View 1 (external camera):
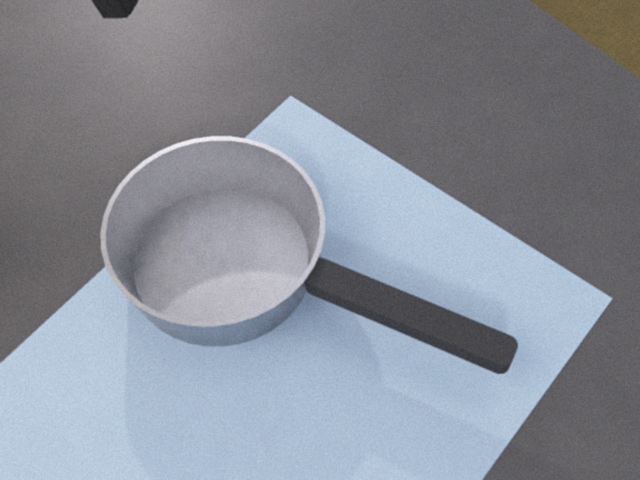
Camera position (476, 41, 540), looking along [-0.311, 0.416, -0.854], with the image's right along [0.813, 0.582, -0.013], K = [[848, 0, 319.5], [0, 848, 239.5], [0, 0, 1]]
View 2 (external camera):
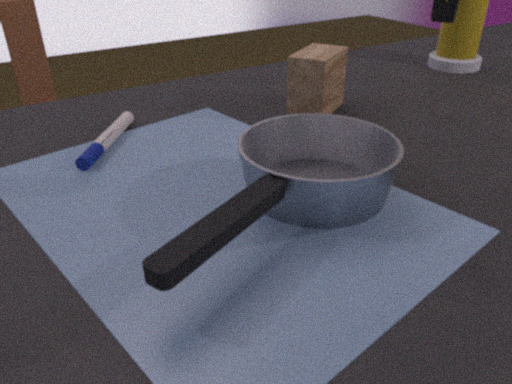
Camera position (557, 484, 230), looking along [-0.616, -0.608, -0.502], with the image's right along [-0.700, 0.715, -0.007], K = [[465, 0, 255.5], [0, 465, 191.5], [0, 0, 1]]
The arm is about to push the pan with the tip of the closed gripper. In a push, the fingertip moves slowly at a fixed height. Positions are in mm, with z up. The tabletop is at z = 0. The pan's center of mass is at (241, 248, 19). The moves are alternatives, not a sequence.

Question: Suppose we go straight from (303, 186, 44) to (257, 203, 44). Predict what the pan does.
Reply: It slides, and turns clockwise by about 20° (seen from above).

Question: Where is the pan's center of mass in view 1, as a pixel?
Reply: (230, 254)

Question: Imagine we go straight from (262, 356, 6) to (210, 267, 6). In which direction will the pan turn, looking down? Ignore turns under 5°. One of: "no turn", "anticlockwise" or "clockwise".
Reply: anticlockwise

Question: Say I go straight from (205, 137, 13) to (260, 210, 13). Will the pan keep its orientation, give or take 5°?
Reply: No.

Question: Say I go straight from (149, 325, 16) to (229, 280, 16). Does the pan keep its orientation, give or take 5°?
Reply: No.

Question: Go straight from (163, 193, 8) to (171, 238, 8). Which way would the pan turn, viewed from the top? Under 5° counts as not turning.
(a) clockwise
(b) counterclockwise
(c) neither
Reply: a
